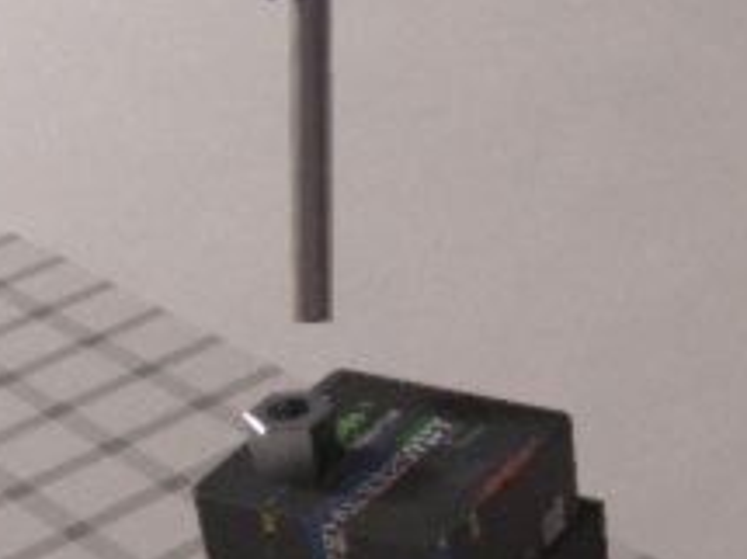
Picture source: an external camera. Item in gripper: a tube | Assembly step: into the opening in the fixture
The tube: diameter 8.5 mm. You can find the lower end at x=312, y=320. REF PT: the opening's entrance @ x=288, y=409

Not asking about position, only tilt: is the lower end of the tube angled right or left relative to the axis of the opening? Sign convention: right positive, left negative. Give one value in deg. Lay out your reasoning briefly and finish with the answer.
Lower end at x=312, y=320
50 mm back along its center line: x=311, y=67
If it were straight, that would be at x=273, y=78
The difference has a component of 42.0 px right
At about 5.24 px/mm, that's 42.0 / 5.24 = 8.0 mm
Its top leans asin(8.0 / 50) = 9° that way, so its lower end points left
Answer: -9

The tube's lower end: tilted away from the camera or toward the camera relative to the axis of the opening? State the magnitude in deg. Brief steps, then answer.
If it were straight, the tube would be seen about 64° from end-on
It's seen about 96° from end-on
Its top leans 96 - 64 = 32° away from the camera, so its lower end points toward the camera
Answer: Toward, 32°

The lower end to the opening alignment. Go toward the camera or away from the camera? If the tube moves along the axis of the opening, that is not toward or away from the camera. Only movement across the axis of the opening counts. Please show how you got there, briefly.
Lower end at x=312, y=320, opening at x=288, y=409
Gap along the axis ≈ 3.7 mm
Pushed straight in, it lands at x=315, y=337
Its miss has a component of 66.5 px away from the camera
Scale that way ≈ 2.4 px/mm
Offset = 66.5 / 2.4 = 27.7 mm
Answer: Toward

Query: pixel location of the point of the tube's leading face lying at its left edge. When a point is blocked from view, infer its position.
x=291, y=320

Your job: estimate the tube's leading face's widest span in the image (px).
43 px

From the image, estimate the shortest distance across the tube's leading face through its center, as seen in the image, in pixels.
5 px

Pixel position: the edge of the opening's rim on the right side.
x=311, y=405

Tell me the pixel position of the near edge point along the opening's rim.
x=290, y=420

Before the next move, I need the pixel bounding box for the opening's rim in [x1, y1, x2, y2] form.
[265, 397, 312, 421]

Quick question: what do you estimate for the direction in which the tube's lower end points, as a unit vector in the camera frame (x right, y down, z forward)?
[0.00, 1.00, 0.00]

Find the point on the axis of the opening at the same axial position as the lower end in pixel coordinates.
x=285, y=392
